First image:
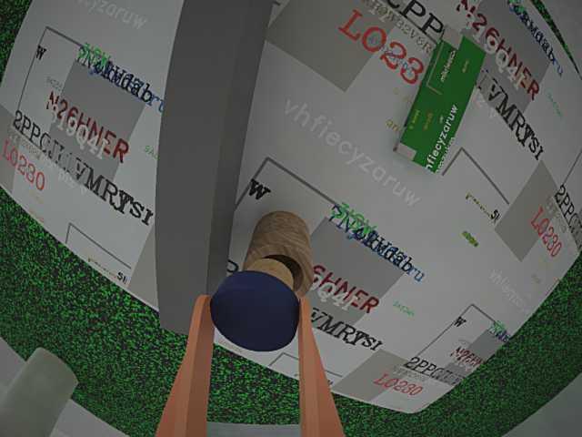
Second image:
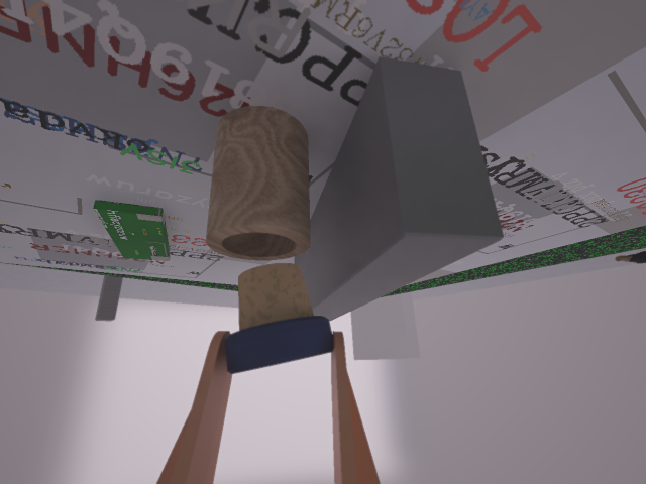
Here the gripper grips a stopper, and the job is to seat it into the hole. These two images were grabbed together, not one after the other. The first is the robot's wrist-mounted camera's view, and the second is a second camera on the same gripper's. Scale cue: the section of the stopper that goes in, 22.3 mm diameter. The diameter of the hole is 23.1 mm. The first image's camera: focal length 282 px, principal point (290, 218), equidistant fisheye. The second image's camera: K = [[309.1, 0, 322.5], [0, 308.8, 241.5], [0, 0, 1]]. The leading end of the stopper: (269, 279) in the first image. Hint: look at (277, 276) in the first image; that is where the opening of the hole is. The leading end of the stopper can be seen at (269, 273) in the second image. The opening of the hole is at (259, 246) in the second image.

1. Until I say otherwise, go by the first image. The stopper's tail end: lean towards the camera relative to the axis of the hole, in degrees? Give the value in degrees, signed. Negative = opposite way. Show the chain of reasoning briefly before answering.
Leading end at (269, 279)
20 mm back along its center line: (256, 309)
If it were straight, that would be at (265, 310)
The difference has a component of 1.2 px away from the camera
At about 2.1 px/mm, that's 1.2 / 2.1 = 0.6 mm
Its tail end leans asin(0.6 / 20) = 2° that way, so its leading end points towards the camera
Answer: -2
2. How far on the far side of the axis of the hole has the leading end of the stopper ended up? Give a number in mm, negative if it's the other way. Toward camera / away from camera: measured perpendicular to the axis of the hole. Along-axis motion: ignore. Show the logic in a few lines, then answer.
The first image: leading end at (269, 279), hole at (277, 276)
The second image: leading end at (269, 273), hole at (259, 246)
Let g be the gap along the axis, d the offset away from the first image's camera, and s the offset to the right in the first image
s ≈ -3.2 mm
In the first image it looks 1.3 mm out along the axis: 0.55 g + 0.83 d + 0.02 s = 1.3
In the second image it looks 8.7 mm out along the axis: 0.94 g - 0.33 d + 0.02 s = 8.7
Solving: g = 8.0 mm, d = -3.7 mm
Answer: -3.7
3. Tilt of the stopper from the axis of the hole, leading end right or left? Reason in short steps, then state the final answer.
Leading end at (269, 279)
20 mm back along its center line: (256, 309)
If it were straight, that would be at (265, 310)
The difference has a component of 9.3 px left
At about 2.81 px/mm, that's 9.3 / 2.81 = 3.3 mm
Its tail end leans asin(3.3 / 20) = 9° that way, so its leading end points right
Answer: Right
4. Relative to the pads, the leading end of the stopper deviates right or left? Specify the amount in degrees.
Right, 12°
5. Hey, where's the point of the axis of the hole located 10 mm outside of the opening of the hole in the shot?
(276, 290)
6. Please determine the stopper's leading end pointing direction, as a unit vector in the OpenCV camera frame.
[0.18, -0.37, 0.91]
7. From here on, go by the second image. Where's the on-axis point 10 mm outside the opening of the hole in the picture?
(258, 276)
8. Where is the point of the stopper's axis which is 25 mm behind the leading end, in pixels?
(282, 354)
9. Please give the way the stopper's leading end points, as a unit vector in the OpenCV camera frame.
[-0.20, -0.92, 0.34]
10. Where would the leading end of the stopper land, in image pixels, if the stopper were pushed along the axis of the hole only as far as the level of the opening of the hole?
(270, 249)
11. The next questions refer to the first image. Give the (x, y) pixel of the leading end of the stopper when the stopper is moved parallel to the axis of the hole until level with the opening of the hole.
(271, 269)
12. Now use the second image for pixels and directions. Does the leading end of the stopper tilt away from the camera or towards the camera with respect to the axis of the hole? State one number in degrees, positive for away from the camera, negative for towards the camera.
2
